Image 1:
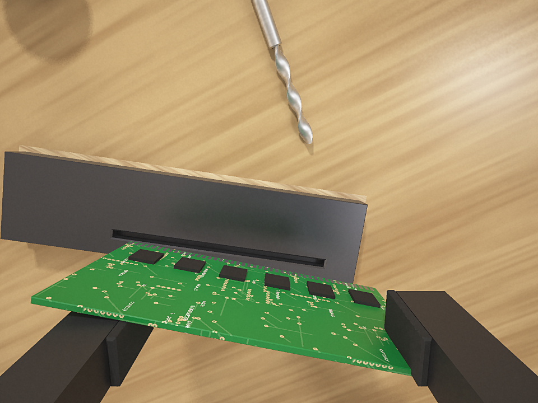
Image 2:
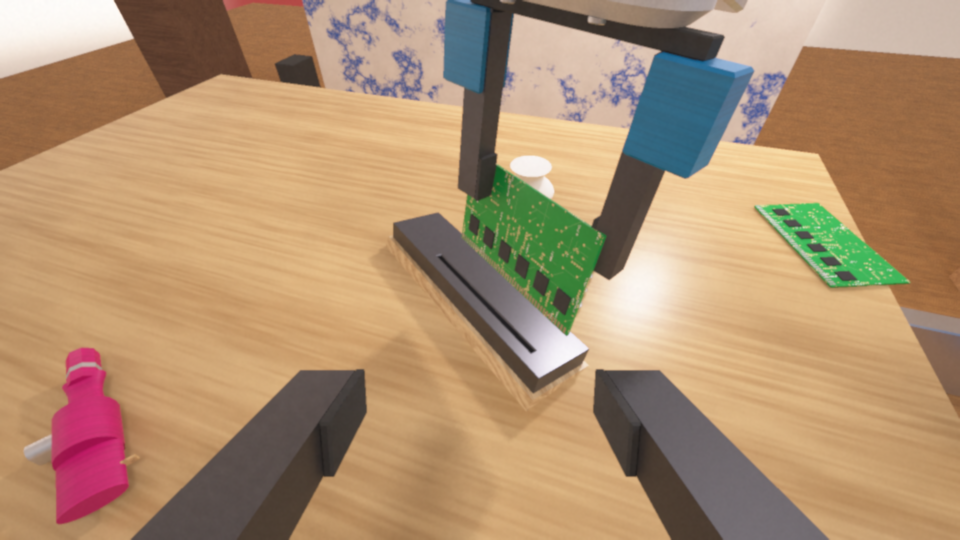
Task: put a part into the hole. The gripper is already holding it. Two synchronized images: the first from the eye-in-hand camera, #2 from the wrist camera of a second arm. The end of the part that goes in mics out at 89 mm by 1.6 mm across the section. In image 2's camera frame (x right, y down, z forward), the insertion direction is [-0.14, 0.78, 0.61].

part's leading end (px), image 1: (252, 266)
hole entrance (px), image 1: (218, 249)
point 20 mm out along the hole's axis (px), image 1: (211, 263)
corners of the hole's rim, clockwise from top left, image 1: (113, 230), (323, 260), (322, 267), (113, 237)
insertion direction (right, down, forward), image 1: [-0.01, -0.14, 0.99]
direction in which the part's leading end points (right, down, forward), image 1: [0.02, -0.11, 0.99]
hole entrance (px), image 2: (480, 297)
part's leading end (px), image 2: (507, 280)
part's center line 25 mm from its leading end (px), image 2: (517, 239)
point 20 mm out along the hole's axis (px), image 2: (486, 270)
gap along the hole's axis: 24 mm
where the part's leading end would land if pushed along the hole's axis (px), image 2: (500, 312)
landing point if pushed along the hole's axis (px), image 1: (254, 249)

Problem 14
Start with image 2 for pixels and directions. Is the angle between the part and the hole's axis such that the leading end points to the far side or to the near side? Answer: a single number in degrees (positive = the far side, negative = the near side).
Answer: -2

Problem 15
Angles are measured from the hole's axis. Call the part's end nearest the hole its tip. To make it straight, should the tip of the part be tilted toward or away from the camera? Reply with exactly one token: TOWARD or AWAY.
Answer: AWAY

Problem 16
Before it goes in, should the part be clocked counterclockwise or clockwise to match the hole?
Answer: counterclockwise

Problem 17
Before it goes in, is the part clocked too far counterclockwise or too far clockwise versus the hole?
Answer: clockwise

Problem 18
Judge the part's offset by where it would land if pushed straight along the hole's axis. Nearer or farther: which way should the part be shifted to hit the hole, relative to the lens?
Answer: Farther

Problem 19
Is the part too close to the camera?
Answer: Yes.

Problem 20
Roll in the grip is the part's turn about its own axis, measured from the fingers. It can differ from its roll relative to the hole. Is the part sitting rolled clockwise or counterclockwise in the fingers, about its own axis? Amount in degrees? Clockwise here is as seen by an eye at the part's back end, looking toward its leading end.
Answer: 11° clockwise

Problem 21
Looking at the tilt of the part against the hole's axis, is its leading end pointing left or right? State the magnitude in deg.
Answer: 0°

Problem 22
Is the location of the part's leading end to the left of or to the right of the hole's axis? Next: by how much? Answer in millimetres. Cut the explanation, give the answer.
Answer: 12 mm right

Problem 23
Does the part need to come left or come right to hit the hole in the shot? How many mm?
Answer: Left, 12 mm

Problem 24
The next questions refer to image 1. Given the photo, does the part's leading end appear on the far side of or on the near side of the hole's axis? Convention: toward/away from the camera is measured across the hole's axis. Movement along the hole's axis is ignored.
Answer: near side
